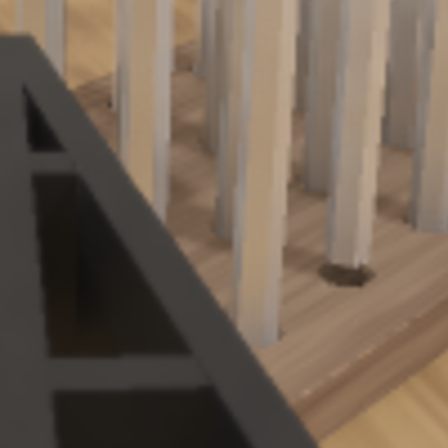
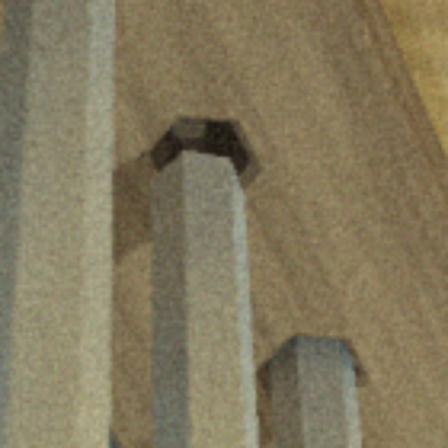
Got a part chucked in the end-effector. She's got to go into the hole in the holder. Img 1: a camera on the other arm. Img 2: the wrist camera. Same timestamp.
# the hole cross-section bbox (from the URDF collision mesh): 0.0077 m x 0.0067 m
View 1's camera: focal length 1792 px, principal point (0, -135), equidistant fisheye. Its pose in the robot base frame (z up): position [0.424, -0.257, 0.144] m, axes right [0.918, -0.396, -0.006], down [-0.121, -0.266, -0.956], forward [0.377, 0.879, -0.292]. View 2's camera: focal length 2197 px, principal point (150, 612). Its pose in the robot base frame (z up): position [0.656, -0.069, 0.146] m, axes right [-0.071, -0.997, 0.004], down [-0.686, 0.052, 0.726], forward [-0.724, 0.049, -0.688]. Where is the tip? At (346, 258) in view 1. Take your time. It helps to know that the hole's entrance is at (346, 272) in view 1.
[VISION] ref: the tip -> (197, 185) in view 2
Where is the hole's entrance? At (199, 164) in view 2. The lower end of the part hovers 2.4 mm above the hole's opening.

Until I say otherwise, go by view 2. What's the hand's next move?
Roll the part 6.1° counterclockwise, as seen from its tail end. Then slide it straight in.
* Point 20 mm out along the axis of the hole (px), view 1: (356, 153)
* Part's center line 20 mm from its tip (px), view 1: (356, 137)
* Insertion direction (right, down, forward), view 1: [0.01, 0.96, 0.29]
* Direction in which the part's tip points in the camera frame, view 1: [0.01, 0.96, 0.29]
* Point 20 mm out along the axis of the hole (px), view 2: (205, 338)
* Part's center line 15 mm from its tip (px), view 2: (201, 315)
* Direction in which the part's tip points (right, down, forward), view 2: [0.00, -0.73, 0.69]
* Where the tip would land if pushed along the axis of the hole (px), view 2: (197, 165)
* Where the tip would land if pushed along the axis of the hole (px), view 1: (345, 272)
